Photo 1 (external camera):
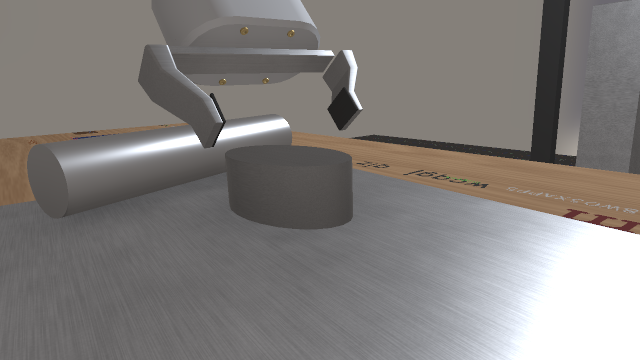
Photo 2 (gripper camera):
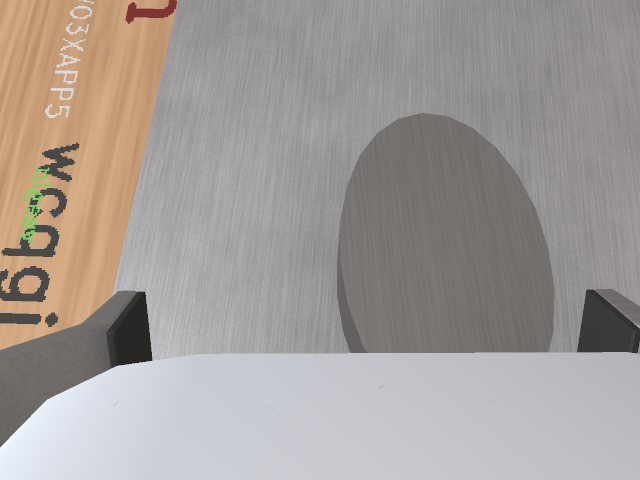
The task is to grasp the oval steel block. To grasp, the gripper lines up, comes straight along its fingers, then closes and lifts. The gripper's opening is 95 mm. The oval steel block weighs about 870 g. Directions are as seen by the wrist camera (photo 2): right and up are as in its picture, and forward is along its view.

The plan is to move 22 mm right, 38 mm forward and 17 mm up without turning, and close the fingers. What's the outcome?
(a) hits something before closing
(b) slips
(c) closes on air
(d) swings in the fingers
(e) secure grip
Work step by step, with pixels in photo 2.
Open fingertips: (265, 257) and (594, 256)
Their height above the table: 13 mm
Way in: clear.
The fingers overlap it by 33 mm from their tips.
Width at the pads: 53 mm
Once gripped, the pads press on it head-on.
Weight: about 870 g
Center of mass: (433, 274)
The pads can hold that.
Answer: e
